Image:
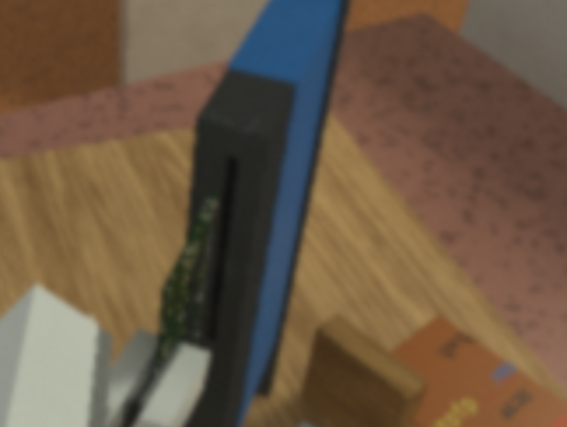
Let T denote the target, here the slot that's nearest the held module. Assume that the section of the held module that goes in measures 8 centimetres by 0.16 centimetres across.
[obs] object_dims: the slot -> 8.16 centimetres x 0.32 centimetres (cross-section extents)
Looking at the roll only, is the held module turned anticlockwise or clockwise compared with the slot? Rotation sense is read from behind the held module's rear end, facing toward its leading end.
Clockwise
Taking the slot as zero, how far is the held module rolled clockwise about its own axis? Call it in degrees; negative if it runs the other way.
2
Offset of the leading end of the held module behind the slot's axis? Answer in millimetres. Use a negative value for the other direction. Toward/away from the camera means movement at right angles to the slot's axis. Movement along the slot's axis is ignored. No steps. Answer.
-2.3
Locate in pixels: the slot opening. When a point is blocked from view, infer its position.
x=220, y=259
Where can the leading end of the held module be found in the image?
x=201, y=288
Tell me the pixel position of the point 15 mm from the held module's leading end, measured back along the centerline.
x=186, y=321
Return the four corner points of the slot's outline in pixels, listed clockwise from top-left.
x=227, y=158, x=237, y=161, x=214, y=342, x=205, y=340
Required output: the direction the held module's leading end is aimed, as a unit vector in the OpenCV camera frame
[0.34, -0.65, 0.68]
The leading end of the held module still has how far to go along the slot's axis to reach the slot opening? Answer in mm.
17.4 mm
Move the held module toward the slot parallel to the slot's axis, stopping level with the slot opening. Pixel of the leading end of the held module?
x=219, y=253
